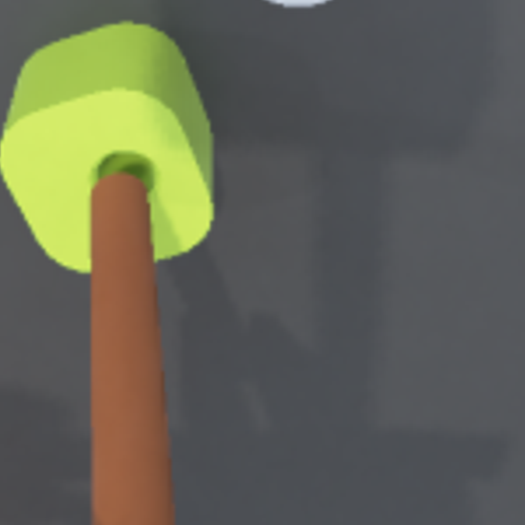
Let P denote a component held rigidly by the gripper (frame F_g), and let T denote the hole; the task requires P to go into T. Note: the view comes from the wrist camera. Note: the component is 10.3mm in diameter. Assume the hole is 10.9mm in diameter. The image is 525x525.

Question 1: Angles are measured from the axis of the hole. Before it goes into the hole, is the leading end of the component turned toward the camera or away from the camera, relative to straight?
away
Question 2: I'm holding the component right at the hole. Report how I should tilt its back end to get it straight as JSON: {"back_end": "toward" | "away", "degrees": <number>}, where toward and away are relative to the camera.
{"back_end": "away", "degrees": 2}
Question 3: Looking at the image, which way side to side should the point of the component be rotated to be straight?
Right
